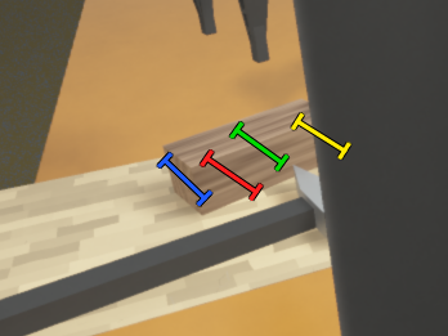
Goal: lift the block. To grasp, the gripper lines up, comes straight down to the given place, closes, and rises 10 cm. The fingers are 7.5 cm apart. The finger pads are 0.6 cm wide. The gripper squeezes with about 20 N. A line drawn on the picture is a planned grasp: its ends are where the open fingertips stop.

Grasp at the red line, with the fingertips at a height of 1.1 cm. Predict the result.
It's held firmly, and lifts cleanly.
